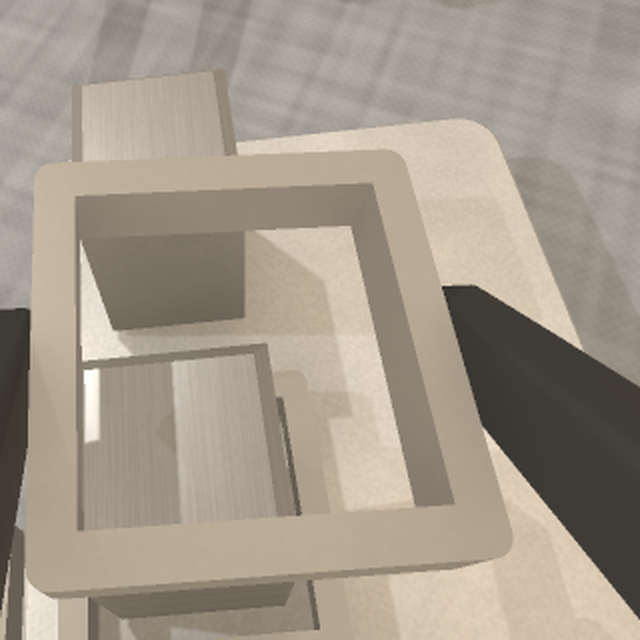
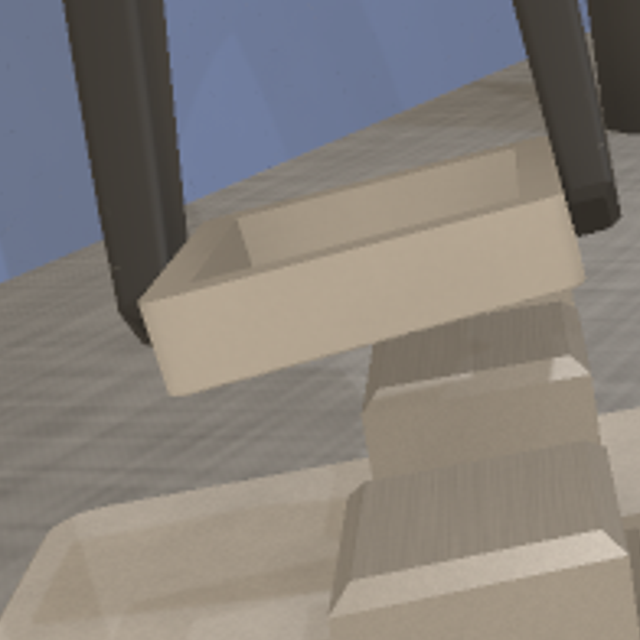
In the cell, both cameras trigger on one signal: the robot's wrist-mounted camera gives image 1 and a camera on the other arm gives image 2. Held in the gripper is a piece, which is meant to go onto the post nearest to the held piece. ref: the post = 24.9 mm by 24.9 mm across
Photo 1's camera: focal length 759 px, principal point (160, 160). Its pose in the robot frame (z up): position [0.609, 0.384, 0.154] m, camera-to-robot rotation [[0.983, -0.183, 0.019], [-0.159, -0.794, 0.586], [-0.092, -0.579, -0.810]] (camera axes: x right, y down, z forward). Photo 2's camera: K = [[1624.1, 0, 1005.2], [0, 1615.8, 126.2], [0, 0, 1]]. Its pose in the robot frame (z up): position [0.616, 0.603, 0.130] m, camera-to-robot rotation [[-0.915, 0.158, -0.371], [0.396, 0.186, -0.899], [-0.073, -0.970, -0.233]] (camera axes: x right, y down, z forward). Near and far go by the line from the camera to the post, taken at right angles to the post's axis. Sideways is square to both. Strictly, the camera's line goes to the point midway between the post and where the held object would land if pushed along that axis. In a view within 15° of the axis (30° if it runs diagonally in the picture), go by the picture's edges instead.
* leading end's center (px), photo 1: (233, 366)
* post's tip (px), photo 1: (175, 449)
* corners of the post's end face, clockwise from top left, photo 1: (84, 370), (253, 353), (280, 542), (85, 559)
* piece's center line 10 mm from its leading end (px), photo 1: (244, 334)
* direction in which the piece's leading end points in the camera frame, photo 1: [-0.03, 0.54, 0.84]
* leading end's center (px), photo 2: (394, 292)
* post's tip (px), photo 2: (475, 341)
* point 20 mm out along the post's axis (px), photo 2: (449, 181)
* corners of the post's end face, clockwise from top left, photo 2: (387, 329), (560, 301), (570, 355), (378, 388)
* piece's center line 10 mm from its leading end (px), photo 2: (369, 209)
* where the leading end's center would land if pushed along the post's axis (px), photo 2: (407, 369)
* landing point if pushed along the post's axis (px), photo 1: (234, 394)
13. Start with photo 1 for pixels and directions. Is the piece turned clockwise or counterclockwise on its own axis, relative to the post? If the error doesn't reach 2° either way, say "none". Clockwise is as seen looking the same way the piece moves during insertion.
none
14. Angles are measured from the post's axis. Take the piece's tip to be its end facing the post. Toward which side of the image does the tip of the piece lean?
Left
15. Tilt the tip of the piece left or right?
Right
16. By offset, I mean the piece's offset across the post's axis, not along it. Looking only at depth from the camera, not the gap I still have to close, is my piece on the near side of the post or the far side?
It's on the far side.
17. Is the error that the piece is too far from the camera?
Yes
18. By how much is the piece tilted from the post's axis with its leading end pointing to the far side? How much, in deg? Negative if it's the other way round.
3
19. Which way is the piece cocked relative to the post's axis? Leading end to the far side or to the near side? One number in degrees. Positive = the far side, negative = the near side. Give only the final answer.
3
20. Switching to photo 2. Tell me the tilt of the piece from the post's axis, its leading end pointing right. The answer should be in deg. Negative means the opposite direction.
7
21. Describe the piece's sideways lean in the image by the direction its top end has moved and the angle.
Left, 7°
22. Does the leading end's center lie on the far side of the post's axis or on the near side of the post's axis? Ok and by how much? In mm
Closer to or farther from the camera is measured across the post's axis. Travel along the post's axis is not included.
near side, 5 mm
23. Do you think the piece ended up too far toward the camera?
Yes
